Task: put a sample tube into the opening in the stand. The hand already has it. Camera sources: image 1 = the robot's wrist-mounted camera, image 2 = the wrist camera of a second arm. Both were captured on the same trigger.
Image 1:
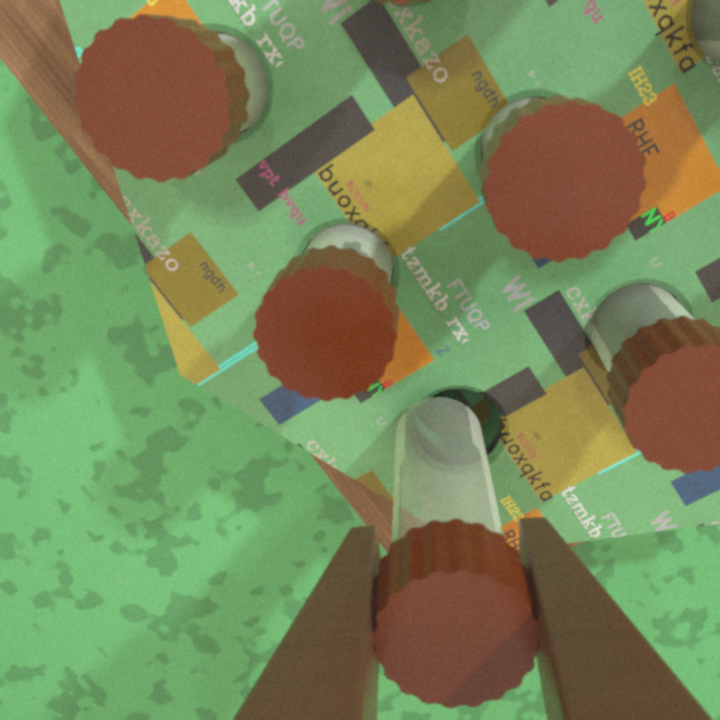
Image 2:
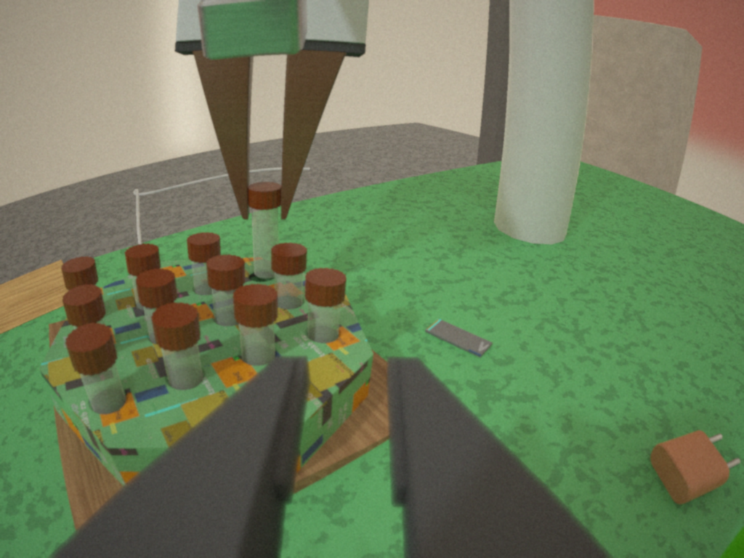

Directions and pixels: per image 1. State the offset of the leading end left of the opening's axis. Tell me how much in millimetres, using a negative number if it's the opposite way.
3.7
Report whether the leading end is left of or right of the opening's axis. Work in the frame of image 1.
left
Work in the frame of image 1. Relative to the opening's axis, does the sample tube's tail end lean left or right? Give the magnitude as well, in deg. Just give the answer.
right, 1°
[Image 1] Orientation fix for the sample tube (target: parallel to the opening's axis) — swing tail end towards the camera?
no
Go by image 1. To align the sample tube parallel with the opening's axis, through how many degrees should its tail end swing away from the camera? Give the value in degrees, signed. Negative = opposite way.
3
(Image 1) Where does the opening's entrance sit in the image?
(458, 430)
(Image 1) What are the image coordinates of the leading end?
(438, 434)
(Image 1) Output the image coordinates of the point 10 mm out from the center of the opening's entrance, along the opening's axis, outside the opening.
(460, 457)
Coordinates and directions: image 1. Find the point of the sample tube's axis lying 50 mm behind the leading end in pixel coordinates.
(452, 603)
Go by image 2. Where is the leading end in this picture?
(266, 273)
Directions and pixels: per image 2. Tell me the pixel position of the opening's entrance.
(261, 275)
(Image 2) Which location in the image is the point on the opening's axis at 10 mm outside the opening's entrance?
(260, 261)
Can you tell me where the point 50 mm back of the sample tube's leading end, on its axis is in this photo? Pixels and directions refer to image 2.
(264, 198)
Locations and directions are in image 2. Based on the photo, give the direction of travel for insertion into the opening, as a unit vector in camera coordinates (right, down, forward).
[-0.10, 0.89, 0.44]
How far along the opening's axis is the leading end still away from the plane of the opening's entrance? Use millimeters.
1.6 mm
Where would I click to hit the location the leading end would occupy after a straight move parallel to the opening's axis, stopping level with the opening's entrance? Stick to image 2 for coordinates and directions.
(266, 275)
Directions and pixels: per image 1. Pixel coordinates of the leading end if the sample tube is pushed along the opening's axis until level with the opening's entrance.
(438, 430)
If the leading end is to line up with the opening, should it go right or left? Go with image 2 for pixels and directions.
left
